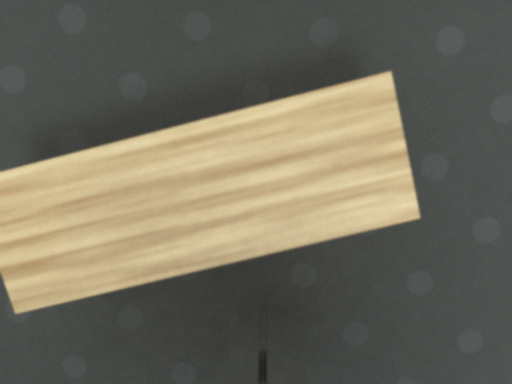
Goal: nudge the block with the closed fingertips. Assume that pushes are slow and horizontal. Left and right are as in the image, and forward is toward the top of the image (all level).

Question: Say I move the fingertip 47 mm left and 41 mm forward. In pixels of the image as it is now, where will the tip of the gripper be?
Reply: (108, 190)

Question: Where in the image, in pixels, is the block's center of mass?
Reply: (202, 190)

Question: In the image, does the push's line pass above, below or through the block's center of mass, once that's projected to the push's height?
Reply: Below it

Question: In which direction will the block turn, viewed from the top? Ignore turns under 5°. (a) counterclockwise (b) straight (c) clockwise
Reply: c

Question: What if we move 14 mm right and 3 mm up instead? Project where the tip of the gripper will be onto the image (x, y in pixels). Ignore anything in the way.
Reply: (306, 321)
